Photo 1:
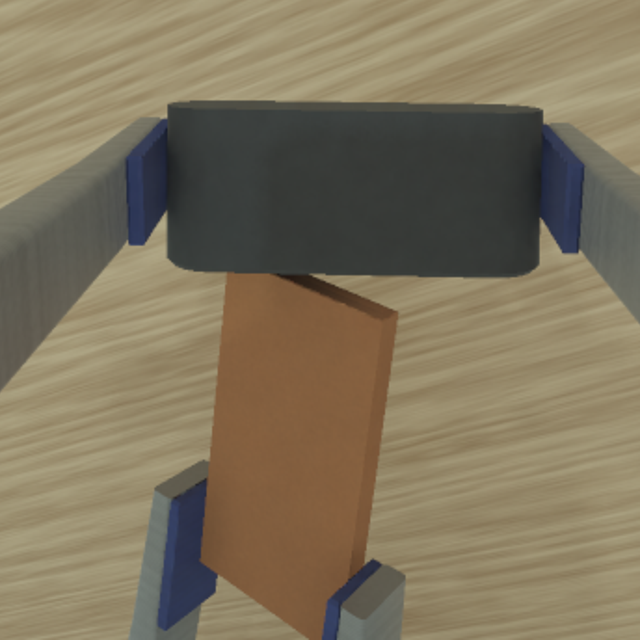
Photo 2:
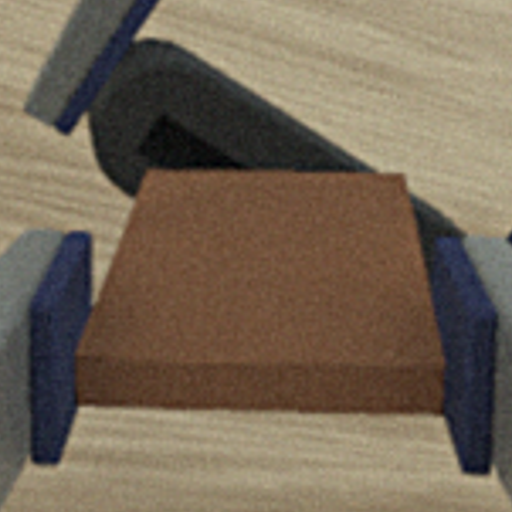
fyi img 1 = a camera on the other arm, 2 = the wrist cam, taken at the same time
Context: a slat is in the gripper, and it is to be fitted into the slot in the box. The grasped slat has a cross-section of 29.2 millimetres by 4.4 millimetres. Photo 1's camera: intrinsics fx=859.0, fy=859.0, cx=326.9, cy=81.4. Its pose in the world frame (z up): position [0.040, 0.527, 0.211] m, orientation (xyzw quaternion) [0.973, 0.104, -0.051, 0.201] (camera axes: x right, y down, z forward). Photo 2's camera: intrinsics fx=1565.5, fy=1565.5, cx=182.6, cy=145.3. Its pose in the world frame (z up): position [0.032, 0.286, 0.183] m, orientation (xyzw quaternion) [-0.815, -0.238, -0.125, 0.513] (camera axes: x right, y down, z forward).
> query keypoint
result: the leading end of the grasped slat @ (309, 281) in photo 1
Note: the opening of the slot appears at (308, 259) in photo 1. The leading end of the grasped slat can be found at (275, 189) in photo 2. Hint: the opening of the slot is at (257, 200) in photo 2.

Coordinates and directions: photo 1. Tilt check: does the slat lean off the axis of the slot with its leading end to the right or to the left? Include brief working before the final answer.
Leading end at (309, 281)
50 mm back along its center line: (277, 564)
If it were straight, that would be at (306, 600)
The difference has a component of 29.9 px to the left
At about 6.29 px/mm, that's 29.9 / 6.29 = 4.8 mm
Its tail end leans asin(4.8 / 50) = 6° that way, so its leading end points to the right
Final answer: Right
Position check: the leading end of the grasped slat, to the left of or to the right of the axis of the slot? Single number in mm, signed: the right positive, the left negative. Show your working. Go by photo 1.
Leading end at (309, 281), slot at (308, 259)
Gap along the axis ≈ 2.7 mm
Pushed straight in, it lands at (309, 263)
Its miss has a component of 1.7 px to the right
Scale that way ≈ 6.54 px/mm
Offset = 1.7 / 6.54 = 0.3 mm
Final answer: +0.3
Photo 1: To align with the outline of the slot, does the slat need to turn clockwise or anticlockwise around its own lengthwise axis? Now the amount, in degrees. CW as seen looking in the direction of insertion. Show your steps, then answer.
Across its leading end, its midline runs from (237, 251) to (390, 316)
Matched to the slot, that would run from (214, 270) to (405, 293)
So it's rolled about 34° anticlockwise
Final answer: Clockwise, 34°
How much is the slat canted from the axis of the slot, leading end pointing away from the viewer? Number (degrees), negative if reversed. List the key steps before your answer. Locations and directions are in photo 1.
Leading end at (309, 281)
50 mm back along its center line: (277, 564)
If it were straight, that would be at (306, 600)
The difference has a component of 30.7 px away from the viewer
At about 3.99 px/mm, that's 30.7 / 3.99 = 7.7 mm
Its tail end leans asin(7.7 / 50) = 9° that way, so its leading end points toward the viewer
Final answer: -9
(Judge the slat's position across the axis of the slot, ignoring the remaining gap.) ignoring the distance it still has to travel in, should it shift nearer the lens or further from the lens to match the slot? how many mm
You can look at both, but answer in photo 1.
further from the lens, 2.5 mm
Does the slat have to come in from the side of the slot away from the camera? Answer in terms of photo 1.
No
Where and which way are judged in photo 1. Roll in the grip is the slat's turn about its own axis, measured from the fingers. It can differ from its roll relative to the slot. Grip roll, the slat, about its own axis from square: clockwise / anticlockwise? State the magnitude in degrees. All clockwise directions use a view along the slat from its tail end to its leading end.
Anticlockwise, 1°
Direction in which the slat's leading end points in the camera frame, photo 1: [0.11, -0.97, -0.20]
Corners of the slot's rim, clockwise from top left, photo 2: (160, 112), (376, 248), (350, 286), (134, 152)
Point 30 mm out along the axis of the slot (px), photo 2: (298, 266)
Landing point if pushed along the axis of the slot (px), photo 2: (271, 184)
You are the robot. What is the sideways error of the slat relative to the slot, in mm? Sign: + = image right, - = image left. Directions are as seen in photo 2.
+1.7 mm
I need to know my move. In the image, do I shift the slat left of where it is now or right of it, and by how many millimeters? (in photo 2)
Left of it, 1.7 mm
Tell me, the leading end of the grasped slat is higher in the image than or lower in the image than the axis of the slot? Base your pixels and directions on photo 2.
Higher
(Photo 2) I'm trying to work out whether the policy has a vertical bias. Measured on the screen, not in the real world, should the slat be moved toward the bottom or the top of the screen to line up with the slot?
Bottom
